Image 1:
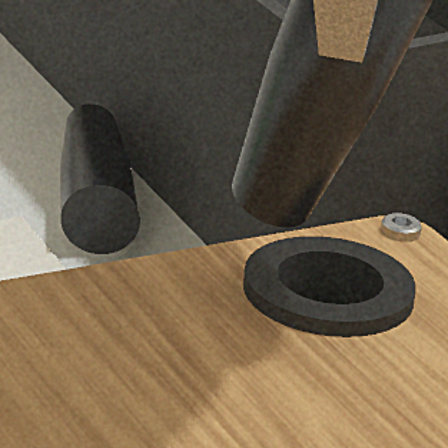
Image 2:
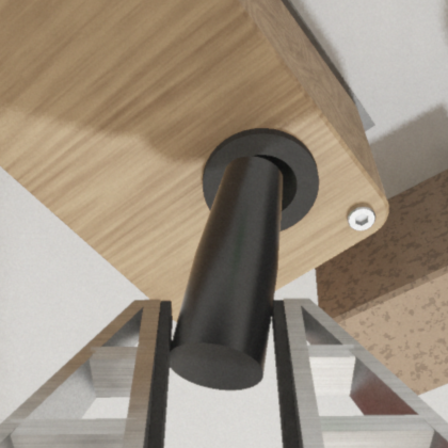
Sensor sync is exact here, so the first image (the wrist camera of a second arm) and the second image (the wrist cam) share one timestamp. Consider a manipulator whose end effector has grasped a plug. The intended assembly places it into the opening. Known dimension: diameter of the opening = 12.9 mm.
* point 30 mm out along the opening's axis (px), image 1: (359, 29)
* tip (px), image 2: (253, 177)
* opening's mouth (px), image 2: (260, 187)
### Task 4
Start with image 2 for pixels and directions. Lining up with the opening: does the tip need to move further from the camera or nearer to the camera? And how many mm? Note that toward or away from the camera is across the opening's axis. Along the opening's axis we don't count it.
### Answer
7.9 mm further
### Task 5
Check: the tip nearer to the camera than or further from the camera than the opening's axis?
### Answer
nearer
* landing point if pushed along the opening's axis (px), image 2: (251, 147)
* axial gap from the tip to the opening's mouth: 9.7 mm
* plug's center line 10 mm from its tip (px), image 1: (301, 130)
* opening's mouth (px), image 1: (331, 277)
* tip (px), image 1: (271, 198)
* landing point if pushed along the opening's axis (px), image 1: (264, 273)
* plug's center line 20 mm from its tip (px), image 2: (233, 279)
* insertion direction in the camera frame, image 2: [-0.02, -0.66, 0.75]
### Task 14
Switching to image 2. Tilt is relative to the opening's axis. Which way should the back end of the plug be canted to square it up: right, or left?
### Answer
It should be canted right.
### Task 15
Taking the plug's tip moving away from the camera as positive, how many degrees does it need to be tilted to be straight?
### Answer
16°
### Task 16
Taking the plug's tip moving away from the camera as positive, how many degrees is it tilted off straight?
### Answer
-16°
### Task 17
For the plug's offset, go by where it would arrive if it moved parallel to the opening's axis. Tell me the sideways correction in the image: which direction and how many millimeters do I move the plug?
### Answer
Right, 1.1 mm
